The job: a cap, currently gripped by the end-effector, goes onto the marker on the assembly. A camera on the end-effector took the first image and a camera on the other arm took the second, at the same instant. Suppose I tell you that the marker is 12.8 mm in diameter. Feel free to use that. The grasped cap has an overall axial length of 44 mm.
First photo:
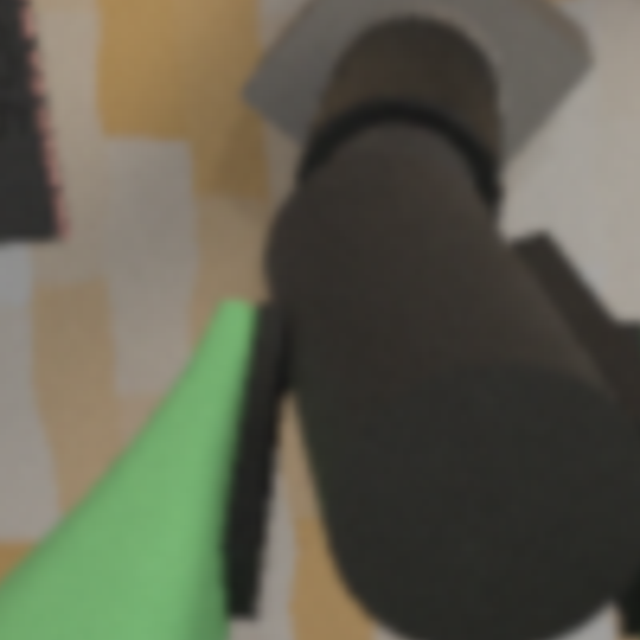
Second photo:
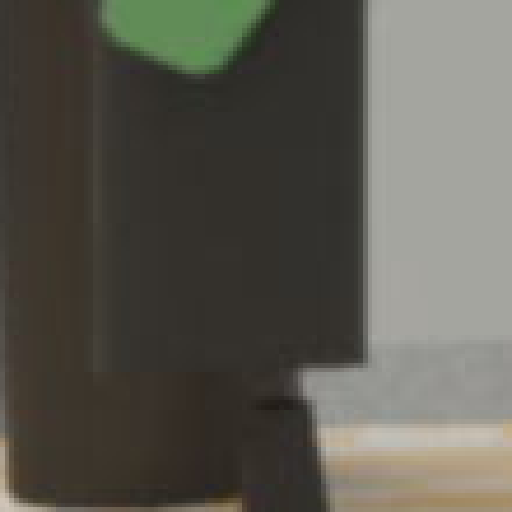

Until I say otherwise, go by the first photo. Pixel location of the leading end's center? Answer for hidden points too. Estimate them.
[381, 261]

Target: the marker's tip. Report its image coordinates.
[383, 293]

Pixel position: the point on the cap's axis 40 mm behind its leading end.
[481, 486]

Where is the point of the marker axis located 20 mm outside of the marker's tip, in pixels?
[367, 393]

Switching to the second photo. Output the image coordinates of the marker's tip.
[280, 403]

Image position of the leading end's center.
[230, 372]

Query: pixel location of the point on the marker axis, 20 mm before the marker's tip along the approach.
[266, 70]

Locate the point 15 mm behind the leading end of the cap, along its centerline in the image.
[229, 125]

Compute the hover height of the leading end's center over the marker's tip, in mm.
2 mm

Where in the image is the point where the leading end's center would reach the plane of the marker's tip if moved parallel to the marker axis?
[231, 404]

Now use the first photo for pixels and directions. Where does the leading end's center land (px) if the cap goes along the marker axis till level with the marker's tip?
[382, 253]

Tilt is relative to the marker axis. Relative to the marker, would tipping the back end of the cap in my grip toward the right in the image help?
No

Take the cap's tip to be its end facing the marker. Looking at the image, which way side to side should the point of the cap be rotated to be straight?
Right

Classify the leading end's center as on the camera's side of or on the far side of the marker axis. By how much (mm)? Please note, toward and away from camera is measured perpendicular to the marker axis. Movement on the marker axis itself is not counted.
Camera's side, 3 mm

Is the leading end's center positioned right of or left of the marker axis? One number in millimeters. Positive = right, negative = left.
0

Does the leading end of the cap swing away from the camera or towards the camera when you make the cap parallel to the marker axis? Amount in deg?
Towards, 1.8°

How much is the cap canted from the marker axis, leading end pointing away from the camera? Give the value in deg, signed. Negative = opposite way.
1.8
